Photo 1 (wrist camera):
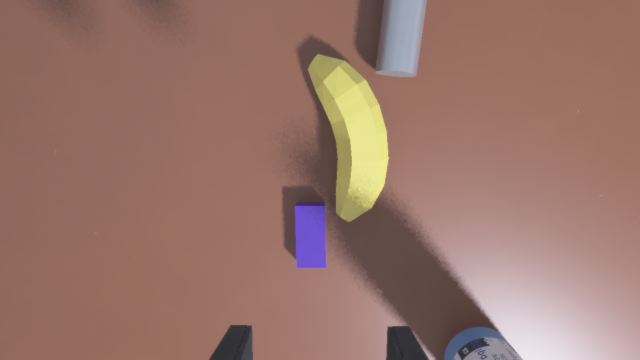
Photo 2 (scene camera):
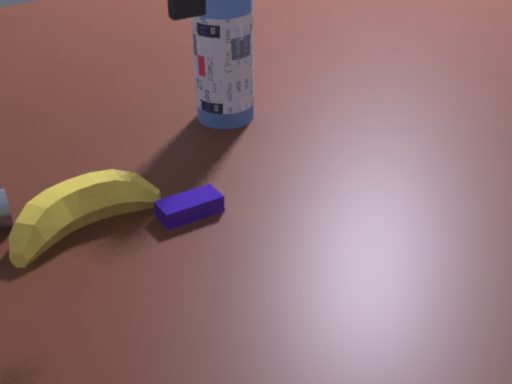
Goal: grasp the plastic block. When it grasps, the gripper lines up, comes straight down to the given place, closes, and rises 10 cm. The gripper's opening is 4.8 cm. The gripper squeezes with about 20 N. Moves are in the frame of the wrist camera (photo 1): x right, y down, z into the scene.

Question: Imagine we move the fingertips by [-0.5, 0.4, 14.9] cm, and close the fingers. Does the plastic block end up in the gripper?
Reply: Yes.

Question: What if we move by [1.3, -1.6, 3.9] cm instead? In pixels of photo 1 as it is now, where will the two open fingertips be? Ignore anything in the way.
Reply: [295, 278] and [398, 279]

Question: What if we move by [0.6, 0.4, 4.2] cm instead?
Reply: [282, 319] and [384, 320]
